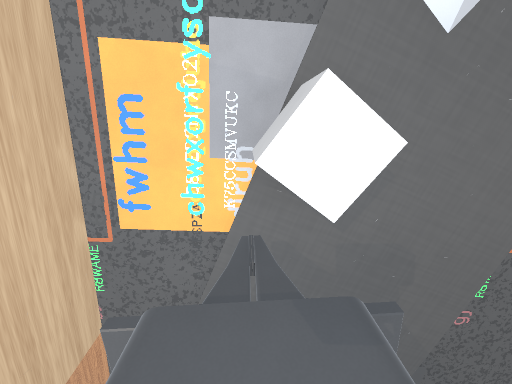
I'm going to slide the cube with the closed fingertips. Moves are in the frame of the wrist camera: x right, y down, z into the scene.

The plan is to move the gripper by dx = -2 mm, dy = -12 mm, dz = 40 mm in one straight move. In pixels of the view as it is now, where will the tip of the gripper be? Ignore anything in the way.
[250, 215]

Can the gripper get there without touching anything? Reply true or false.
true

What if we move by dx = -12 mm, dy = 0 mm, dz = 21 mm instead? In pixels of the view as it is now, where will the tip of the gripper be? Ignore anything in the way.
[234, 234]
